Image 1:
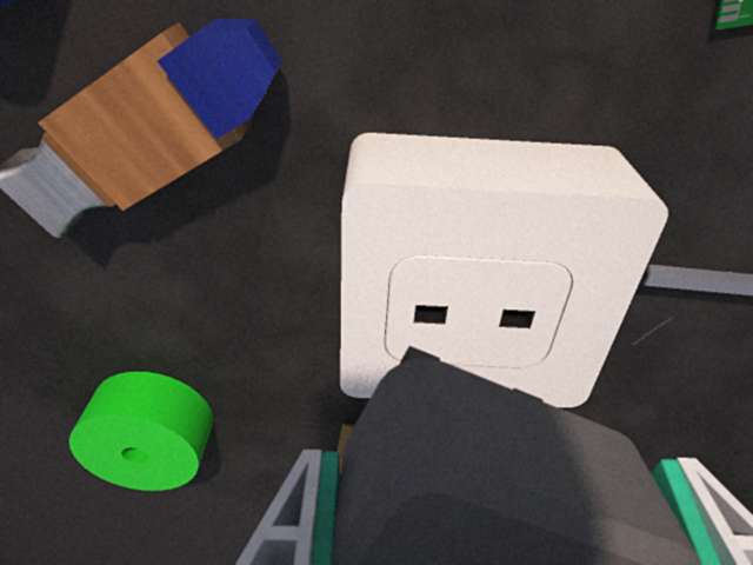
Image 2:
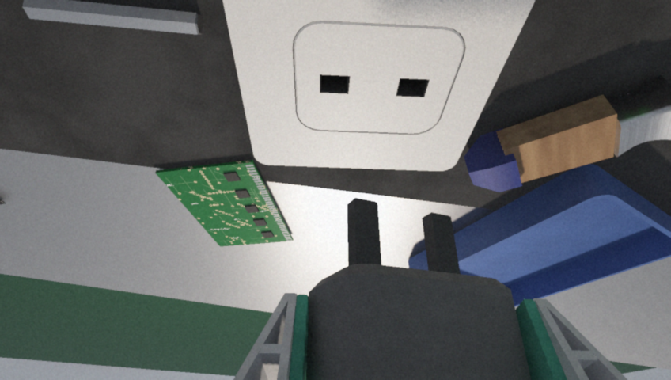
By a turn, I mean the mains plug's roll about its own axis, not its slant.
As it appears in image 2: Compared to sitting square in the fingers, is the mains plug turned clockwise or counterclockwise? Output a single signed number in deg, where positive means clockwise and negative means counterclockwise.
23
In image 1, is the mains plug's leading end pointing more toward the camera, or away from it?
away
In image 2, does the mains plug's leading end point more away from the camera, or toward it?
away
